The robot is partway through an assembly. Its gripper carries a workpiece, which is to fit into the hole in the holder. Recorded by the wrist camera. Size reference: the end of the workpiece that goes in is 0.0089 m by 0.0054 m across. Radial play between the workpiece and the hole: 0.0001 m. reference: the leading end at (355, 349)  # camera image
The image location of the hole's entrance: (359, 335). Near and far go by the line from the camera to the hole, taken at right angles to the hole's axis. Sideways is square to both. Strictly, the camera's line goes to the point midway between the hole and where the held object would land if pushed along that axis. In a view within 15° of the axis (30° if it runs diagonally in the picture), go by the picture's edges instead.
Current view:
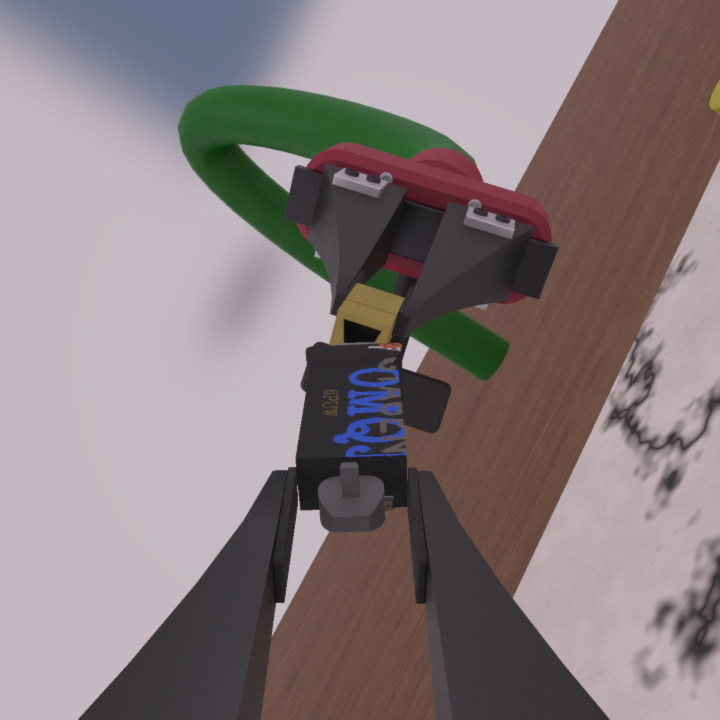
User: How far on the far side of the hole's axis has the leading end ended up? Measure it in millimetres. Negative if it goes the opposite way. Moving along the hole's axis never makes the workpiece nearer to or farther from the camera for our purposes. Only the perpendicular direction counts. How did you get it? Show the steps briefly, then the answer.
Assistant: Leading end at (355, 349), hole at (359, 335)
Gap along the axis ≈ 11.7 mm
Pushed straight in, it lands at (365, 332)
Its miss has a component of 6.3 px toward the camera
Scale that way ≈ 3.9 px/mm
Offset = 6.3 / 3.9 = 1.6 mm
Answer: -1.6
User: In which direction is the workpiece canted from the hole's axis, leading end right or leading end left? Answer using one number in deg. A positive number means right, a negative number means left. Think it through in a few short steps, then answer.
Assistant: Leading end at (355, 349)
50 mm back along its center line: (352, 476)
If it were straight, that would be at (293, 462)
The difference has a component of 58.1 px right
At about 6.26 px/mm, that's 58.1 / 6.26 = 9.3 mm
Its back end leans asin(9.3 / 50) = 11° that way, so its leading end points left
Answer: -11
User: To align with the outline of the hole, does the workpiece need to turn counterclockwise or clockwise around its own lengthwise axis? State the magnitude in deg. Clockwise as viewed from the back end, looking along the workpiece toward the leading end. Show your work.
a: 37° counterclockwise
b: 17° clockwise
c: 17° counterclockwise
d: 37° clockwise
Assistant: Across its leading end, its midline runs from (343, 350) to (368, 349)
Matched to the hole, that would run from (343, 346) to (367, 352)
So it's rolled about 17° counterclockwise
Answer: b
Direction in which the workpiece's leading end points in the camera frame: [0.01, -0.42, 0.91]
